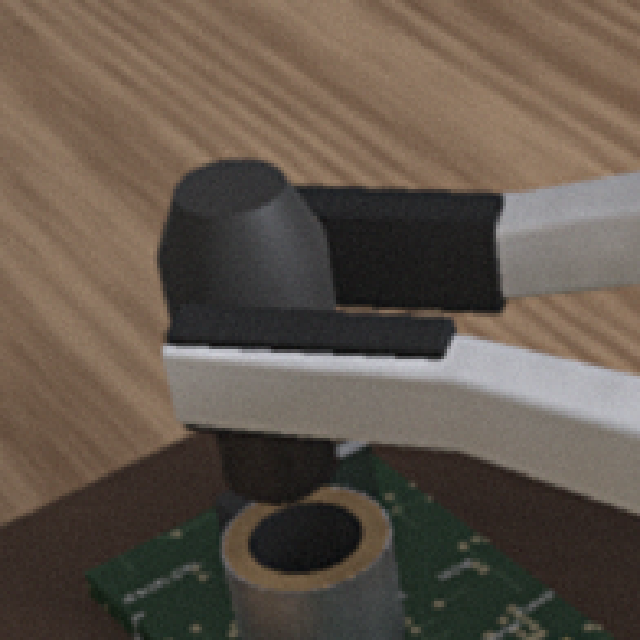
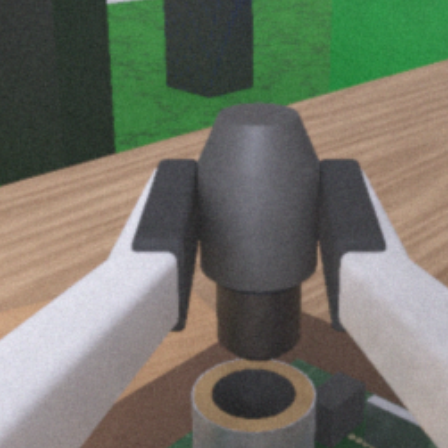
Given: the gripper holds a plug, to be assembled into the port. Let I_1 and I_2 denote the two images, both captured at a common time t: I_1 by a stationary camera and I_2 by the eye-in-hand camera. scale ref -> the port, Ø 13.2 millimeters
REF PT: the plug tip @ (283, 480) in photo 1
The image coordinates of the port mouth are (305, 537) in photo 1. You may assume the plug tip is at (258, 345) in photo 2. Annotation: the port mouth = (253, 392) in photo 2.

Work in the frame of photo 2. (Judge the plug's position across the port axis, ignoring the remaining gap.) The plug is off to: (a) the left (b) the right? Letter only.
b
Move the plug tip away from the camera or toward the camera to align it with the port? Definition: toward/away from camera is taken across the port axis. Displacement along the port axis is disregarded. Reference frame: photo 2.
toward
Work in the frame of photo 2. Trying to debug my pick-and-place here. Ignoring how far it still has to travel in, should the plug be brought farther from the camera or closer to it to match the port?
Closer
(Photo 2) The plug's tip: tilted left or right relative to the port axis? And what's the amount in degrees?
0 degrees
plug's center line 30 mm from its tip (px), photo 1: (240, 247)
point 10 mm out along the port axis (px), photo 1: (293, 466)
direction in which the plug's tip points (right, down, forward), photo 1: [0.07, 0.75, 0.66]
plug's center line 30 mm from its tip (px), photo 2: (258, 161)
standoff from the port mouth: 7 mm
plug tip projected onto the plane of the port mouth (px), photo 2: (258, 386)
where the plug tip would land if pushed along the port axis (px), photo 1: (293, 532)
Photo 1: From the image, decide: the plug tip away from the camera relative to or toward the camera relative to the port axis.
away
